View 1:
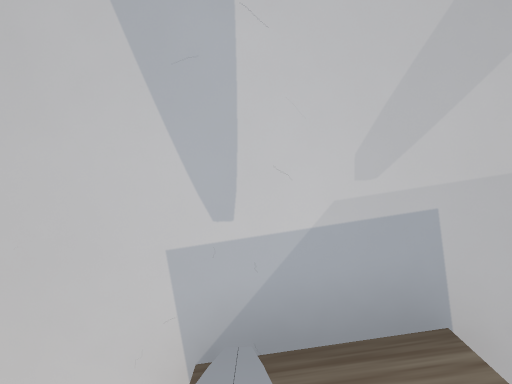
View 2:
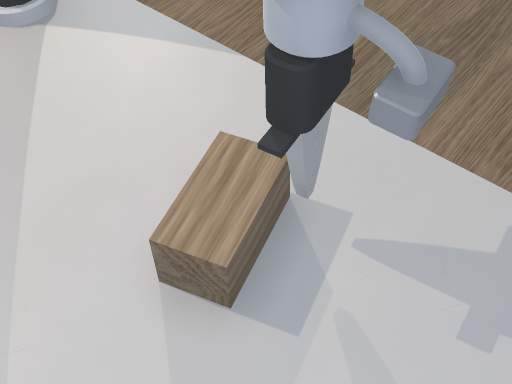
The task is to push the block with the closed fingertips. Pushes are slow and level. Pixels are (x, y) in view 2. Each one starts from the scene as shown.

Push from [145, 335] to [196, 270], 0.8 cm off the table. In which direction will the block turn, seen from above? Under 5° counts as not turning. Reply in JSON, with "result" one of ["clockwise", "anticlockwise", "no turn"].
{"result": "no turn"}

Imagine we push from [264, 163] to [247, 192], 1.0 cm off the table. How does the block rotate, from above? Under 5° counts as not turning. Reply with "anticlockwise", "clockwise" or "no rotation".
no rotation

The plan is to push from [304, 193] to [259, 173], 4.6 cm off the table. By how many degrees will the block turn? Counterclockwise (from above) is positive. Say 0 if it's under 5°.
18

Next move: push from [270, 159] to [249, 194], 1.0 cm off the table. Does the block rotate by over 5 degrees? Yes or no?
No

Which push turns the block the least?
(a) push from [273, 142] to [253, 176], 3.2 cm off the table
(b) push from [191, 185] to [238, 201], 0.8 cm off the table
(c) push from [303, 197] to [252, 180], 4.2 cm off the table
(a)

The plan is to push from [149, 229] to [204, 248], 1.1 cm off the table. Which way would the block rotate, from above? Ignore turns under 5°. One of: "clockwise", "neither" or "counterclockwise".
counterclockwise

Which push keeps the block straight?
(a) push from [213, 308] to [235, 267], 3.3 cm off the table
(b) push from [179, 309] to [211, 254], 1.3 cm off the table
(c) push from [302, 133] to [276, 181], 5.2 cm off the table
(b)

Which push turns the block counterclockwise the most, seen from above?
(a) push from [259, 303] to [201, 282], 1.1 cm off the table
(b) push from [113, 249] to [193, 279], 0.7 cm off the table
(b)
